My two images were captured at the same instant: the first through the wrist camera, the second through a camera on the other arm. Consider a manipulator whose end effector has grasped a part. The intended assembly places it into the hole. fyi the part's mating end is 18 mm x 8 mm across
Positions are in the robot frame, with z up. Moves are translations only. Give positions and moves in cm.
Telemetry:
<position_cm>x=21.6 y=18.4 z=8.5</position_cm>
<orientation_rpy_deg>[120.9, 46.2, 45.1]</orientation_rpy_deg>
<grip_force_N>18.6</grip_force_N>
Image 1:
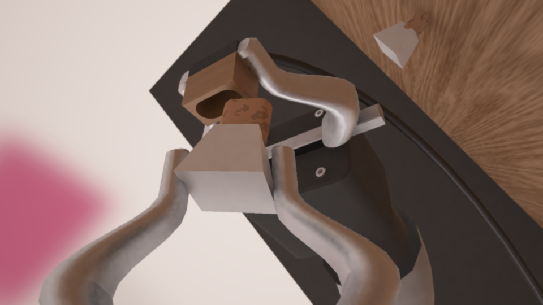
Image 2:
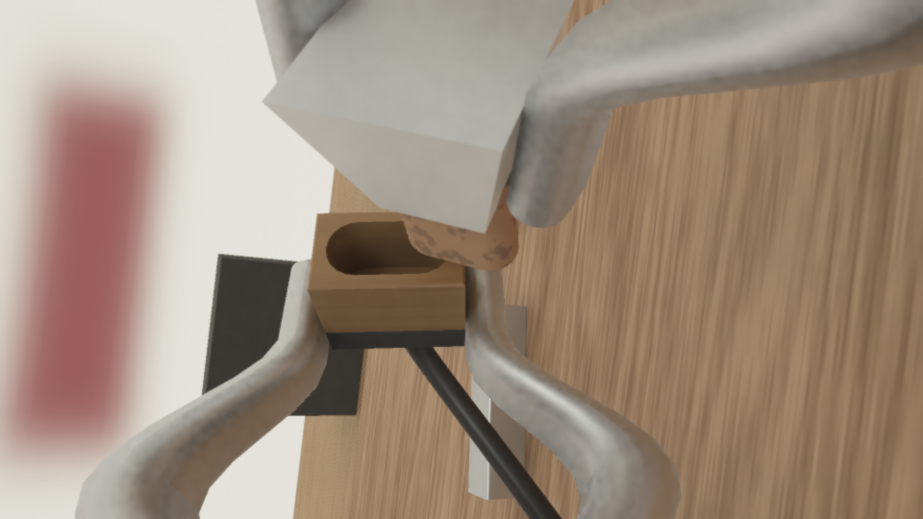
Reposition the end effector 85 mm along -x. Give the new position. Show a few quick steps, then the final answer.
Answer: Now at x=21.6 y=18.4 z=8.5
Move by x=-8.5 y=0.0 z=0.0
x: 21.6 - 8.5 = 13.1
y: 18.4 + 0.0 = 18.4
z: 8.5 + 0.0 = 8.5
Answer: x=13.1 y=18.4 z=8.5
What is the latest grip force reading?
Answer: 18.6 N
